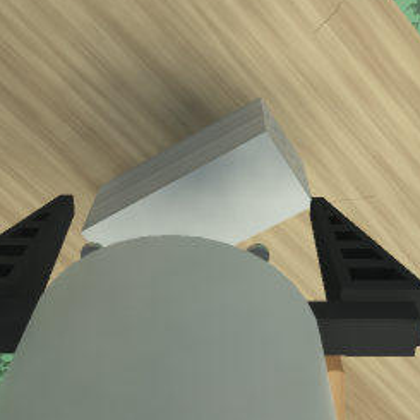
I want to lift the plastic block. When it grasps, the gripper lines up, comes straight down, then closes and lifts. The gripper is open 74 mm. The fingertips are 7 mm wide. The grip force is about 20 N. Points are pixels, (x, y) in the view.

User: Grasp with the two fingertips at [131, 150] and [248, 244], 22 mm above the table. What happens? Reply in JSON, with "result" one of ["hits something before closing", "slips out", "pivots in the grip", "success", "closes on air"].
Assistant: {"result": "success"}
